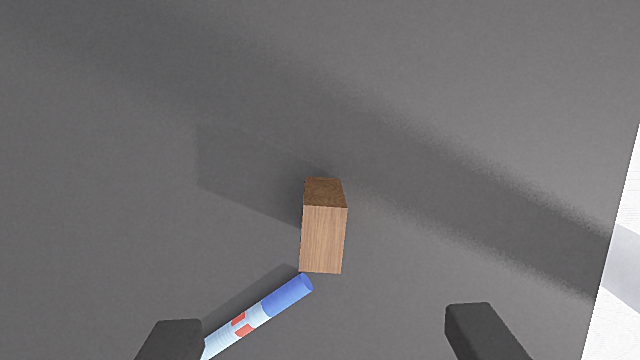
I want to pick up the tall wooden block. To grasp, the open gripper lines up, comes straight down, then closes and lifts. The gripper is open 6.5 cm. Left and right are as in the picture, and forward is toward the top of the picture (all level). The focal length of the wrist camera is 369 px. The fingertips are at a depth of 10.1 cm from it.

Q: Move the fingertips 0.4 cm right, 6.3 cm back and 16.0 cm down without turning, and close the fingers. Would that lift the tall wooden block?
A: No.

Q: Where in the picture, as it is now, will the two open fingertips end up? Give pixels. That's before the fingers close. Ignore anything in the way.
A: [277, 256] and [365, 251]

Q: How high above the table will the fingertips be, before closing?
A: 2.1 cm

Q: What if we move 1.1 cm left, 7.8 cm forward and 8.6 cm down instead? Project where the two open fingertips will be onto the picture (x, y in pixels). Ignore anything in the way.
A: [218, 46] and [367, 38]

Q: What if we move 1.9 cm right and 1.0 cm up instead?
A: [270, 355] and [530, 340]

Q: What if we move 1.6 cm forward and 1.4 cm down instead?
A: [213, 254] and [431, 242]

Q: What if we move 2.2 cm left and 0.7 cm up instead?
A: [108, 350] and [364, 336]

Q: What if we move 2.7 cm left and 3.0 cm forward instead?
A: [85, 228] and [347, 214]

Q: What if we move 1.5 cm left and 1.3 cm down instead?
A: [166, 302] and [378, 290]
